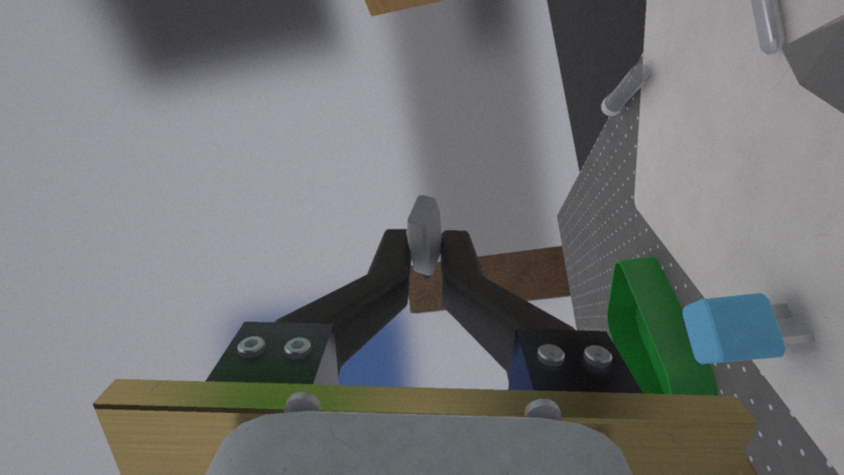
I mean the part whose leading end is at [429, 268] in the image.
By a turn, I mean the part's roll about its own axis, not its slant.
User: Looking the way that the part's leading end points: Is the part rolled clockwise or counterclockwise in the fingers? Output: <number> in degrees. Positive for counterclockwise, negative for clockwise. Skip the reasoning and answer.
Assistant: -18.8

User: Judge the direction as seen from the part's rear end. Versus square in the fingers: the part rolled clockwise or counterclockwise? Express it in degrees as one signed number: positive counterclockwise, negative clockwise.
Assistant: -18.8

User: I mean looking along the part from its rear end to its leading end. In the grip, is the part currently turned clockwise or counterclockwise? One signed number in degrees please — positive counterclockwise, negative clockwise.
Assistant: -18.8

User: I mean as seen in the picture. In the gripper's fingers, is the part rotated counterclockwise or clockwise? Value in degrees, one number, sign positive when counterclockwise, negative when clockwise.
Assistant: -18.8
